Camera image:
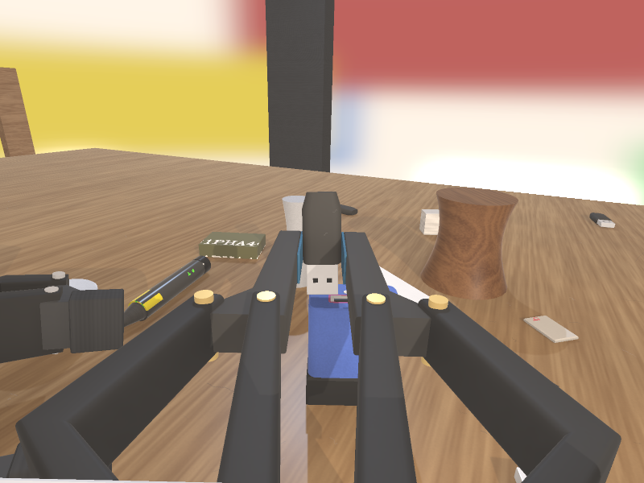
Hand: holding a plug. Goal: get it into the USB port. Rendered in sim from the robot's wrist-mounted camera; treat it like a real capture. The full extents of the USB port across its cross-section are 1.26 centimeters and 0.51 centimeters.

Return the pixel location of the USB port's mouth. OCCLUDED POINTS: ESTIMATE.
[346, 298]

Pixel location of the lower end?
[322, 293]

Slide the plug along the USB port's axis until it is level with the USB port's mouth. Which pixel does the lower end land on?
[322, 297]

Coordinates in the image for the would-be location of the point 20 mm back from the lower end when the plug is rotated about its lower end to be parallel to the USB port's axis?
[323, 244]

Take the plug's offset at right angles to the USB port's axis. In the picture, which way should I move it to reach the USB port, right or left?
right

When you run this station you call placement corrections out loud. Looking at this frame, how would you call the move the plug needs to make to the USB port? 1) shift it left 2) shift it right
2

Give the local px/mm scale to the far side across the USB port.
1.2

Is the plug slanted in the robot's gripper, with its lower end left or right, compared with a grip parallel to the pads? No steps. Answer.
right

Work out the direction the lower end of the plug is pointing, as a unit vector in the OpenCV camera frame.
[0.01, 0.99, 0.17]

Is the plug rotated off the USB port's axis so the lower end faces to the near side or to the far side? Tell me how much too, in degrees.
10° to the near side

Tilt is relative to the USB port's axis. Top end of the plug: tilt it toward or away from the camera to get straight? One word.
toward

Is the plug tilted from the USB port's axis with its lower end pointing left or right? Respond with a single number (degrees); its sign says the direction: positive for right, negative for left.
2

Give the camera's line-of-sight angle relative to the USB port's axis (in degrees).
62

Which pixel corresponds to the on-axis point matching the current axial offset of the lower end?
[346, 294]
